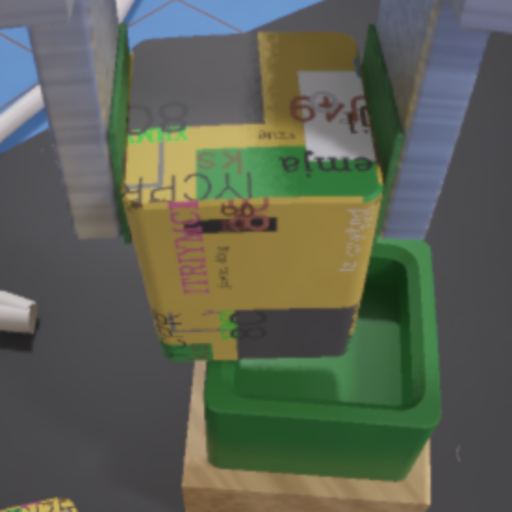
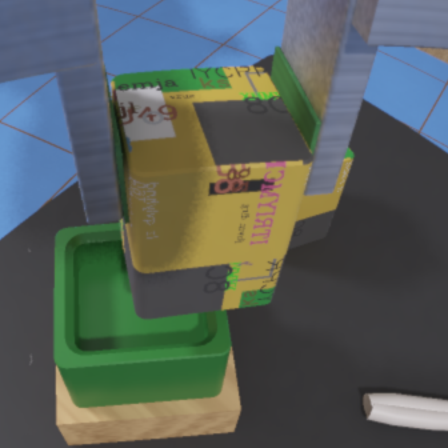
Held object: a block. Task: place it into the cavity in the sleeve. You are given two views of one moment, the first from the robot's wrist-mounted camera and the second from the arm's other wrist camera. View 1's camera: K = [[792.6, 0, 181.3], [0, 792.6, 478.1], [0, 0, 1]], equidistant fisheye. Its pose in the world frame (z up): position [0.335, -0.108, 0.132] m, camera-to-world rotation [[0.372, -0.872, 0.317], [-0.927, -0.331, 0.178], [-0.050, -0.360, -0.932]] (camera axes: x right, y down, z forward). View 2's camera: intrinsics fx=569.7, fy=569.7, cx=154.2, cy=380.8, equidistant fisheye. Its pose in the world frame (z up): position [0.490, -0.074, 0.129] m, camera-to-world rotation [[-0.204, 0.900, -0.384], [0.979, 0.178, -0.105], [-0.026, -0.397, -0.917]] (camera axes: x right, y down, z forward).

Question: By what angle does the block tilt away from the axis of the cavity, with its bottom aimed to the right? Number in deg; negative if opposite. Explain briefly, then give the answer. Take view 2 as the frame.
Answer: Bottom at (193, 258)
30 mm back along its center line: (202, 162)
If it were straight, that would be at (197, 168)
The difference has a component of 5.0 px to the right
At about 5.17 px/mm, that's 5.0 / 5.17 = 1.0 mm
Its rear end leans asin(1.0 / 30) = 2° that way, so its bottom points to the left
Final answer: -2

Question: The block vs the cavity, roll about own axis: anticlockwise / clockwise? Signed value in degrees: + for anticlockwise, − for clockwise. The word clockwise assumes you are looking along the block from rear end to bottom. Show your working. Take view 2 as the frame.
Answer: Across its bottom, its midline runs from (128, 266) to (255, 251)
Matched to the cavity, that would run from (128, 261) to (256, 255)
So it's rolled about 5° anticlockwise
Final answer: 5

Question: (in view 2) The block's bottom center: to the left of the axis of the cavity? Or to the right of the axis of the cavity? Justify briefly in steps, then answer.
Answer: Bottom at (193, 258), cavity at (137, 285)
Gap along the axis ≈ 9.9 mm
Pushed straight in, it lands at (191, 281)
Its miss has a component of 54.5 px to the right
Scale that way ≈ 4.01 px/mm
Offset = 54.5 / 4.01 = 13.6 mm
Final answer: Right

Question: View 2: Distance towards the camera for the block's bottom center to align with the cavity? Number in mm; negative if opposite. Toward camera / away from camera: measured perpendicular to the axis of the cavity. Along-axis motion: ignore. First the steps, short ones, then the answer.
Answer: View 2: bottom at (193, 258), cavity at (137, 285)
View 1: bottom at (253, 279), cavity at (325, 316)
Let g be the gap along the axis, d the offset away from view 2's camera, and s the offset to the right in view 2
s ≈ 13.6 mm
In view 2 it looks 5.2 mm out along the axis: 0.55 g + 0.83 d - 0.07 s = 5.2
In view 1 it looks 3.8 mm out along the axis: 0.55 g - 0.83 d - 0.07 s = 3.8
Solving: g = 9.9 mm, d = 0.8 mm
Final answer: 0.8

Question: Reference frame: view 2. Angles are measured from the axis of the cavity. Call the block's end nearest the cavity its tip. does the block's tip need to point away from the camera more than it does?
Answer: yes

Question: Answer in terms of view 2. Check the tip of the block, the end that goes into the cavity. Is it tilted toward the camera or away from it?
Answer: Toward the camera
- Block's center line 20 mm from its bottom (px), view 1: (251, 210)
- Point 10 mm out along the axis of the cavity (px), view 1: (331, 285)
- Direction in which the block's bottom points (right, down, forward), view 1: [0.09, 0.30, 0.95]
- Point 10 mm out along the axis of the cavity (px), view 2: (135, 262)
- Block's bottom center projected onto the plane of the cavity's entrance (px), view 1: (251, 310)
